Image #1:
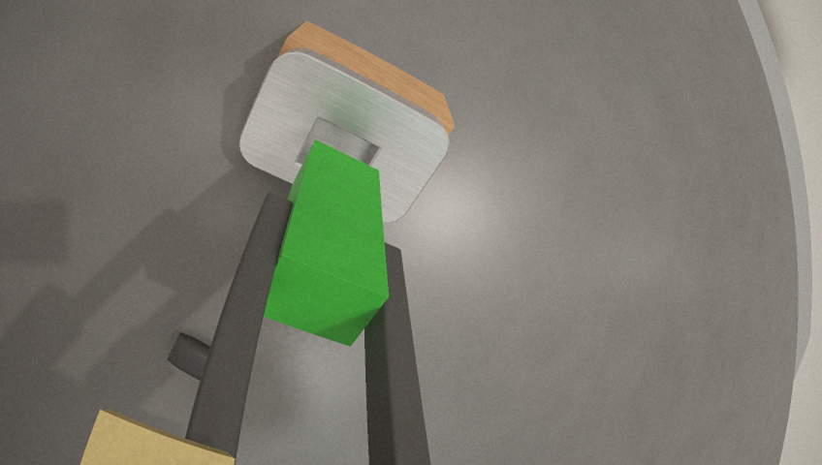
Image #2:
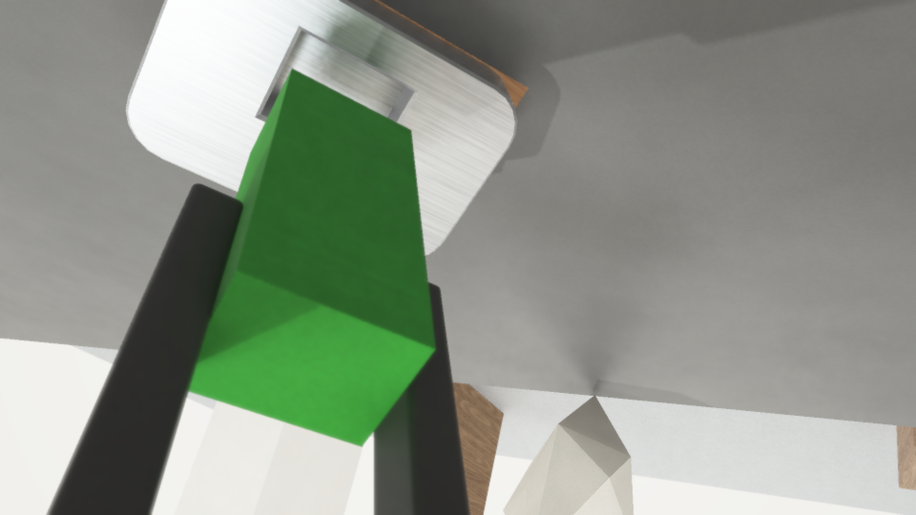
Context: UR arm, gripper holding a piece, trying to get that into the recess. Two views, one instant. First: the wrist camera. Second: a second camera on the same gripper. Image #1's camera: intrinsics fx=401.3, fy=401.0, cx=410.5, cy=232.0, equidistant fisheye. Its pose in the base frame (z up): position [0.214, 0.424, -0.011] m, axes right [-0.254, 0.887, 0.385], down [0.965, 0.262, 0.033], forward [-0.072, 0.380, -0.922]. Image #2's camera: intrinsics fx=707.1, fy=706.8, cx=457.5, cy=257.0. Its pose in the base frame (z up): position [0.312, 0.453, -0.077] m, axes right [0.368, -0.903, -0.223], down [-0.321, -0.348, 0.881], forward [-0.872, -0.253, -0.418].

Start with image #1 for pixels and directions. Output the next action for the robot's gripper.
It's lined up and straight, so push it straight in.
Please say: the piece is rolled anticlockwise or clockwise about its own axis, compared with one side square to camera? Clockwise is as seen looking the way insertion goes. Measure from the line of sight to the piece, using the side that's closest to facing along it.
Clockwise
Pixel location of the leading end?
(335, 176)
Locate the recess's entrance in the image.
(337, 155)
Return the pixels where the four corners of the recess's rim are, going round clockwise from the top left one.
(318, 118), (379, 148), (354, 189), (296, 162)
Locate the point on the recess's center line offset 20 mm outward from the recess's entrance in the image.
(333, 178)
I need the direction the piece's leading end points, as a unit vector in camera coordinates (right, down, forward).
[-0.10, -0.56, 0.82]
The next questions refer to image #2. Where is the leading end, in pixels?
(331, 140)
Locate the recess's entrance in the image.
(337, 104)
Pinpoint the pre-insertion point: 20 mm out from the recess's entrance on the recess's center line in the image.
(333, 144)
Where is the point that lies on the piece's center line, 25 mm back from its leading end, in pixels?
(323, 206)
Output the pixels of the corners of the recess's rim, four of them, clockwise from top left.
(301, 31), (414, 93), (369, 168), (260, 115)
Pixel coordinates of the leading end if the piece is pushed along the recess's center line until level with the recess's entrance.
(335, 103)
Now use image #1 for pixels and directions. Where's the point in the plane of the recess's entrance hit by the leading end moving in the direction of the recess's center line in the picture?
(338, 155)
